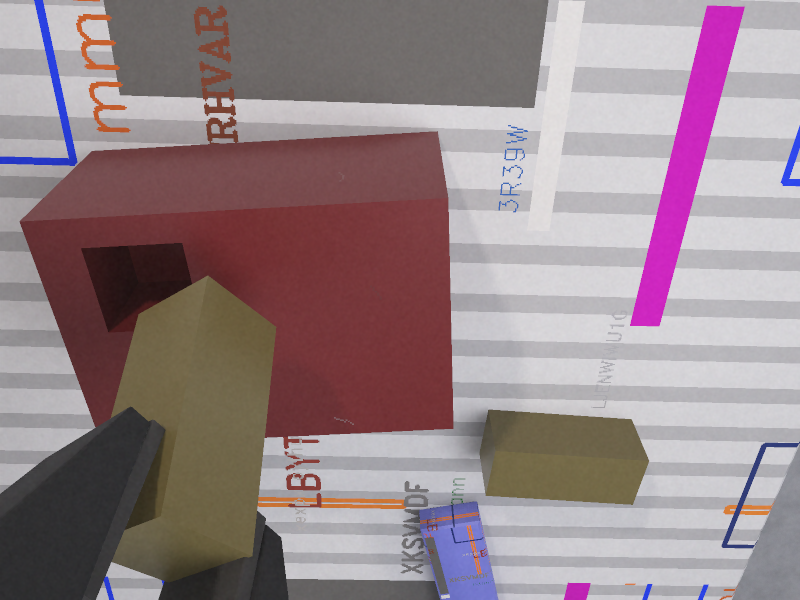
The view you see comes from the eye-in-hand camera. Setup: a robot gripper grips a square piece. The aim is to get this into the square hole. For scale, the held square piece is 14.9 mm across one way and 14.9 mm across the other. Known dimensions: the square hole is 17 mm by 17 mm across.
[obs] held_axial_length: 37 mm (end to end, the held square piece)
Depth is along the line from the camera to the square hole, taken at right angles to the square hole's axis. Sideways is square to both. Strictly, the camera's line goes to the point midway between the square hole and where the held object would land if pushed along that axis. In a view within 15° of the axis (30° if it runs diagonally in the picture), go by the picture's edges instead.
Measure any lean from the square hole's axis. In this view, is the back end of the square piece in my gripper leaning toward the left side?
No

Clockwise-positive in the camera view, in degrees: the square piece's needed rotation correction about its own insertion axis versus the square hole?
31.3°

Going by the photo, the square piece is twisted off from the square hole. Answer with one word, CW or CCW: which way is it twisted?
CCW

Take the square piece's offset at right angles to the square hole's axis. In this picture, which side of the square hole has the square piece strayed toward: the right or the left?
It has strayed toward the right.

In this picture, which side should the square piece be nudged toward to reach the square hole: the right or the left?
It should be nudged toward the left.

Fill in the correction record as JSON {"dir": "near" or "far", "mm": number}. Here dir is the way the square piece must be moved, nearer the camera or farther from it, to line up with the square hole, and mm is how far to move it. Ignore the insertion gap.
{"dir": "far", "mm": 8.1}

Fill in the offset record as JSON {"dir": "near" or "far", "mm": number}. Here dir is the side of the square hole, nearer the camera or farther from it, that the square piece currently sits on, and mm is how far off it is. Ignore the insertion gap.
{"dir": "near", "mm": 8.1}

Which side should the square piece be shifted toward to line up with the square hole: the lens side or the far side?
the far side

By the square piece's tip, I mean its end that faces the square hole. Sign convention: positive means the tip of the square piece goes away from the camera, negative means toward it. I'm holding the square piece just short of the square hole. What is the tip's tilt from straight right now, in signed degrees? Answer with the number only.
-14.6

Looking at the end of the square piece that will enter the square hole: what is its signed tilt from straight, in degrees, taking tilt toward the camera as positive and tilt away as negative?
14.6°
